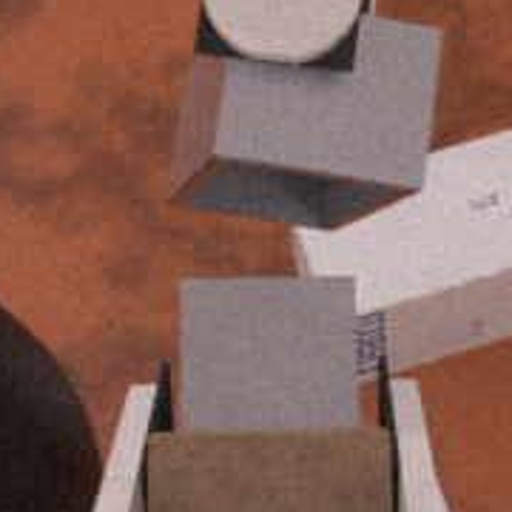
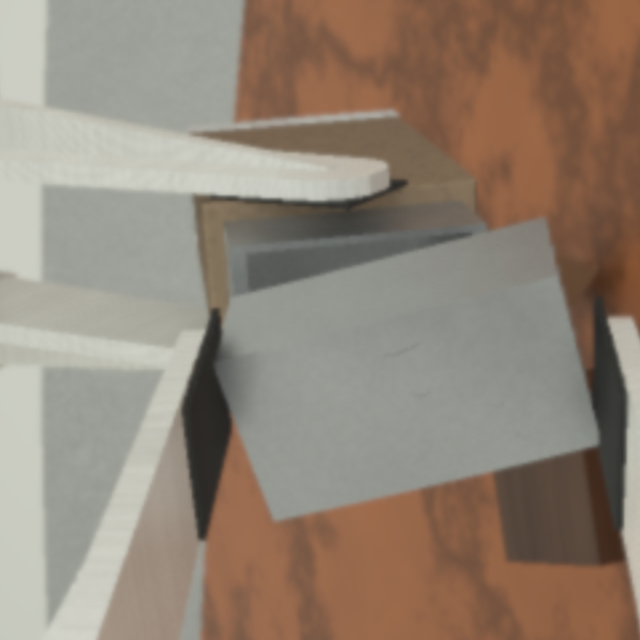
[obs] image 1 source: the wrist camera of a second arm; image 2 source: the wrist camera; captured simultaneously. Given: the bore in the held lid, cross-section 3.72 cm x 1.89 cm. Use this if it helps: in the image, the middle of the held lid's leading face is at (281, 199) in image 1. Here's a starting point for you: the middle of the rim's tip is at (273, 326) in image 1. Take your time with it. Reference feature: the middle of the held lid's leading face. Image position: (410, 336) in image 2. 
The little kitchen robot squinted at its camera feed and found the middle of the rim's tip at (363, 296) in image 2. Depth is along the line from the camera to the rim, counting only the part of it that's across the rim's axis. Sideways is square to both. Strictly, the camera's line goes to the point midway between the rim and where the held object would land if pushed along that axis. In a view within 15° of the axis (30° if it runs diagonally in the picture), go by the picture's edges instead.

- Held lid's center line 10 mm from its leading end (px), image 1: (292, 117)
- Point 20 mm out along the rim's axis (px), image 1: (271, 162)
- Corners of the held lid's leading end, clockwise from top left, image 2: (231, 296), (544, 215), (586, 372), (286, 445)
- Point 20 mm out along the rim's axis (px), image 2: (387, 339)
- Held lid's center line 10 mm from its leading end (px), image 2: (410, 372)
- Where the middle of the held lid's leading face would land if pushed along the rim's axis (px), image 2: (388, 301)
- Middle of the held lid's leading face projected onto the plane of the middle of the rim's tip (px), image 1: (283, 334)
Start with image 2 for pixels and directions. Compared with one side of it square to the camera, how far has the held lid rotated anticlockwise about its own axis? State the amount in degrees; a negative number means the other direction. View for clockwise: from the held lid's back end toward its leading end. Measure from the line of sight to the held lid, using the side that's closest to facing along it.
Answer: 16.9
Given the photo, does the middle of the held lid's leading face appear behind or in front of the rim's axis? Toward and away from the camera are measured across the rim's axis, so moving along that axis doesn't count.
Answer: Behind
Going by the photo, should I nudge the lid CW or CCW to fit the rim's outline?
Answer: Nudge it 13.7° CW.
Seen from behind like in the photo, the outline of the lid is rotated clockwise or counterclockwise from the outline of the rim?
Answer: counterclockwise
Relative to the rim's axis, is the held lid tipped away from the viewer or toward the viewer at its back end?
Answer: Away
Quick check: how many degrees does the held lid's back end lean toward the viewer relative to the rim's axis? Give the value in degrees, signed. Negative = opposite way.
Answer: -2.7
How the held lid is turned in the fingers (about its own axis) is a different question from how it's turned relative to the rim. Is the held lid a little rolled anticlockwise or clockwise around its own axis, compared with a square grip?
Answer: Anticlockwise
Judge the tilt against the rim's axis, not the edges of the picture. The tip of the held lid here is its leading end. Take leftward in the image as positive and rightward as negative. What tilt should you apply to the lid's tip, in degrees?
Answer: 14.3°
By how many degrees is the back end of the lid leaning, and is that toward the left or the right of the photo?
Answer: 14.3°, toward the left.
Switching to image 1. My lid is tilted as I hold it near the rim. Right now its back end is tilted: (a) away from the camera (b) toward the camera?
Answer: b
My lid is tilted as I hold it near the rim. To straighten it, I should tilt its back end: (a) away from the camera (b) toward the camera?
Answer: a
